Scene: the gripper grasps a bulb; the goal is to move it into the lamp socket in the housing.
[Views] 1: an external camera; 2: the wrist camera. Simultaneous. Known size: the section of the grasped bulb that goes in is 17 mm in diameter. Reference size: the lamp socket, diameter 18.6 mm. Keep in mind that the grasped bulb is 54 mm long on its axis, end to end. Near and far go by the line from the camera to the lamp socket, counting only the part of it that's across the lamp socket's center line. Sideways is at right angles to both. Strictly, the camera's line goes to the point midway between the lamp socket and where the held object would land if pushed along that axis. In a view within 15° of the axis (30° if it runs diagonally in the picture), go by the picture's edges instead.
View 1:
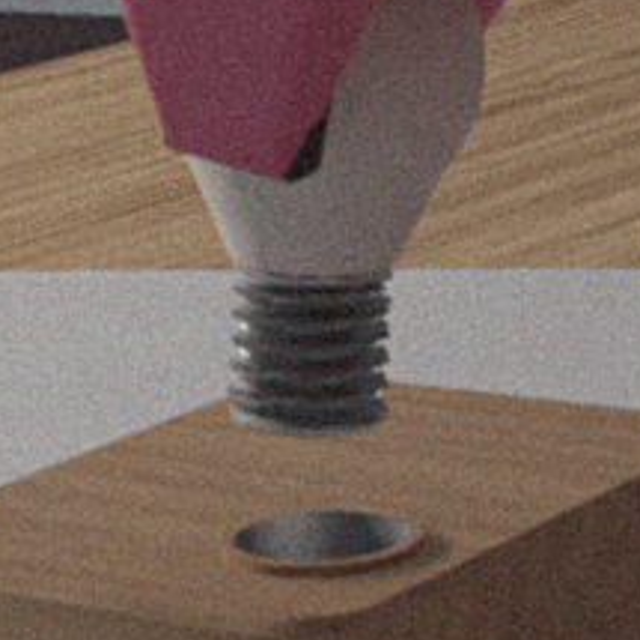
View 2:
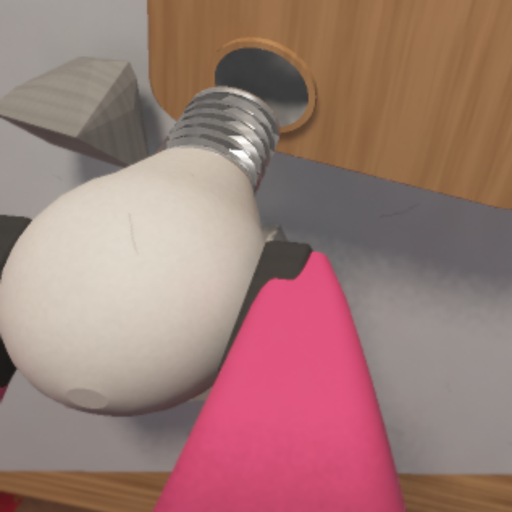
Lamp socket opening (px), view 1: (321, 535)
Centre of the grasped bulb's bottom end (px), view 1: (307, 419)
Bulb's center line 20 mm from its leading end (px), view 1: (314, 229)
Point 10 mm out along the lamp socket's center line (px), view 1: (315, 442)
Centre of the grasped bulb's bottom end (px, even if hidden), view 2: (235, 121)
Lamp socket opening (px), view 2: (261, 89)
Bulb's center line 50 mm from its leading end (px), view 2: (101, 371)
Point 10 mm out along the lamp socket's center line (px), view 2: (242, 116)
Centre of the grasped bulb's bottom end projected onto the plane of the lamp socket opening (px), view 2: (260, 86)
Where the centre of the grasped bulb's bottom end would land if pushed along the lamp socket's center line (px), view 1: (314, 535)
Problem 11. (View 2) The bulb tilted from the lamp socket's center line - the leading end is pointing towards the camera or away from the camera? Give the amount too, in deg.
Towards, 3°
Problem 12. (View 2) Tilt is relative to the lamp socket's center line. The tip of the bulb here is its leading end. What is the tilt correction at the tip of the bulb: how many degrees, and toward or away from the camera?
3° away from the camera
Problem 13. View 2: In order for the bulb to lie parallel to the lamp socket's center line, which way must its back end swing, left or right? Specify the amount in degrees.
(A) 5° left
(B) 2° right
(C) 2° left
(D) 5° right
A
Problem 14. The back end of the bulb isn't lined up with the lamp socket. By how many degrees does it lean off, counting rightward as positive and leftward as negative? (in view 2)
+5°
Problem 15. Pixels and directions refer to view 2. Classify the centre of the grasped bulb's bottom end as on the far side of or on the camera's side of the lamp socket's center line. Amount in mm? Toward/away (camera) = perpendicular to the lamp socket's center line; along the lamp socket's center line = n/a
Camera's side, 0.5 mm
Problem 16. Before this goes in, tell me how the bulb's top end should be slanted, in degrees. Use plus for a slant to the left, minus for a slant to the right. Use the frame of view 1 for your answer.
+5°
